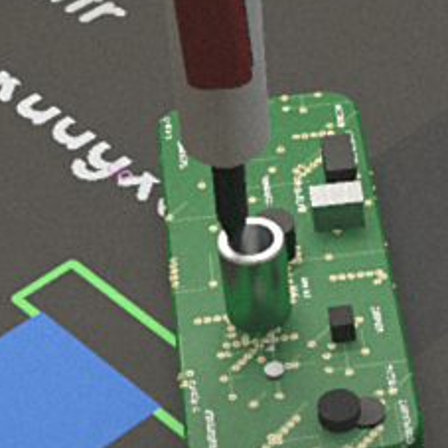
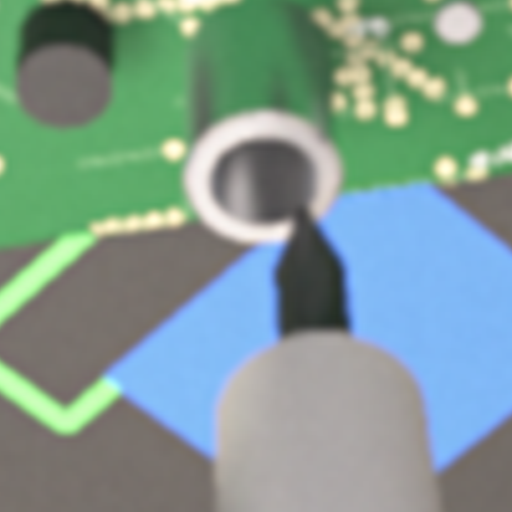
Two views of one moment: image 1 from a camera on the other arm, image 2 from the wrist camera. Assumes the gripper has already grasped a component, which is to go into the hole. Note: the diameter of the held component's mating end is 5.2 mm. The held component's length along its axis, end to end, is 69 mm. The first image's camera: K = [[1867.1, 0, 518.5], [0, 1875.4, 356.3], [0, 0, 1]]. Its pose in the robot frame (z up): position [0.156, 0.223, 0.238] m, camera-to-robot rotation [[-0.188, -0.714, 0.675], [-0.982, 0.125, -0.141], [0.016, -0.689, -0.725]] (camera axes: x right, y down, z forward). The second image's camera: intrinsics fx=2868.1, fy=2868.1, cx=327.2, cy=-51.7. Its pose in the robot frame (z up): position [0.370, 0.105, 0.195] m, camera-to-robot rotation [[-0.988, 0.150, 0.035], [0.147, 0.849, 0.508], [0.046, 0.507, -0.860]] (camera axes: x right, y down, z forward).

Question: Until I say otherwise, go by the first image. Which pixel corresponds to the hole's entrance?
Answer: (250, 239)

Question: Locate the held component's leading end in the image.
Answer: (235, 250)

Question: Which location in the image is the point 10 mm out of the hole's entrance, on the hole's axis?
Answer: (245, 192)

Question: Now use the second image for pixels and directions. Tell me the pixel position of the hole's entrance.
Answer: (263, 182)

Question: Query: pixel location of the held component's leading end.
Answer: (304, 208)

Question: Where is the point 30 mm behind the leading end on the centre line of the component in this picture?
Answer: (326, 481)

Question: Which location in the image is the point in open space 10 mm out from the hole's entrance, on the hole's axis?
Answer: (267, 267)

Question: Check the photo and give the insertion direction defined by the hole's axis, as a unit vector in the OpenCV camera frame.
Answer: [-0.05, -0.51, 0.86]

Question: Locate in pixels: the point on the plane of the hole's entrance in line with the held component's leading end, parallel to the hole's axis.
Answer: (304, 207)

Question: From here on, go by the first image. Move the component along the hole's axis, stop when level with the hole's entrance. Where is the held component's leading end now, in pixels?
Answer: (235, 251)

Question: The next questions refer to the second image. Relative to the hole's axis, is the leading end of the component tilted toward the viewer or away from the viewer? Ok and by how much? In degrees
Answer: Away, 2°

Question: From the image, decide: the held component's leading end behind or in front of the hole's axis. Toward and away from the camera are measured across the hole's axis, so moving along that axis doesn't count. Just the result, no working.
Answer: Behind

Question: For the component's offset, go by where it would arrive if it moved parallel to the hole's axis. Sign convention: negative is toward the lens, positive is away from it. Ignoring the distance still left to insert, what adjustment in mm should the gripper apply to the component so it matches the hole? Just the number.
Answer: -2

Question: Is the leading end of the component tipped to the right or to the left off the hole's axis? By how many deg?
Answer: 0°
